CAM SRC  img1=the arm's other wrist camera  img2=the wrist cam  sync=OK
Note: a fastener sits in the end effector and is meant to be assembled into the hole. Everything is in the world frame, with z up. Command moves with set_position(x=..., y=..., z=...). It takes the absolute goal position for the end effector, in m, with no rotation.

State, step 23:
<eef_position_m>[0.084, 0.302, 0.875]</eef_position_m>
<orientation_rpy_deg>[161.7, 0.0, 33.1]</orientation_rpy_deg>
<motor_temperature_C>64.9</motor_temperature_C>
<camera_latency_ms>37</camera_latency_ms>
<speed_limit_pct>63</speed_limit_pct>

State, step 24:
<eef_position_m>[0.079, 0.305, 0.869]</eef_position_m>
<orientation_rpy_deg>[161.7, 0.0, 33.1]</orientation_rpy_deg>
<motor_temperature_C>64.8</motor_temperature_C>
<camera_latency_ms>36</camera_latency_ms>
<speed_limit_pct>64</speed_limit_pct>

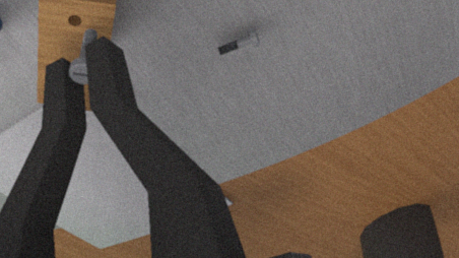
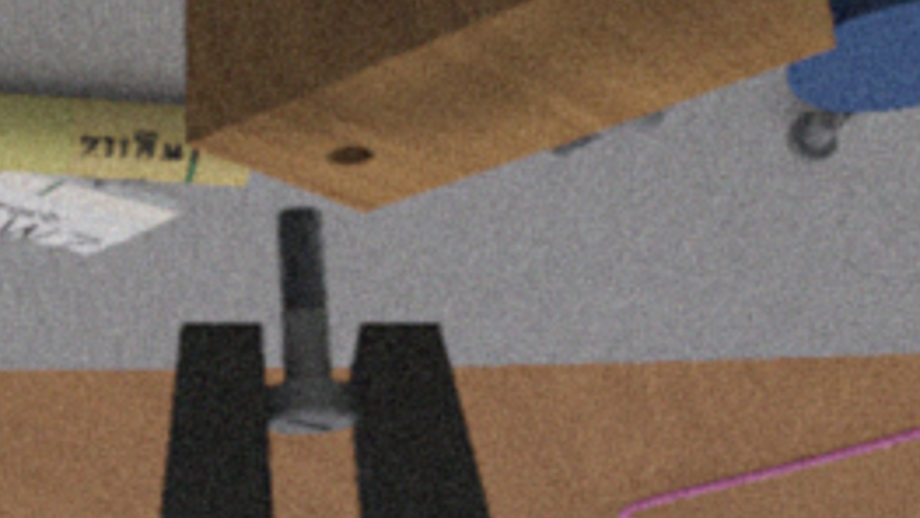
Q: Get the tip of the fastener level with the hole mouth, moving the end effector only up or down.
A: set_position(x=0.079, y=0.305, z=0.863)
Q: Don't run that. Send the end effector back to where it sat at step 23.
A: set_position(x=0.084, y=0.302, z=0.875)
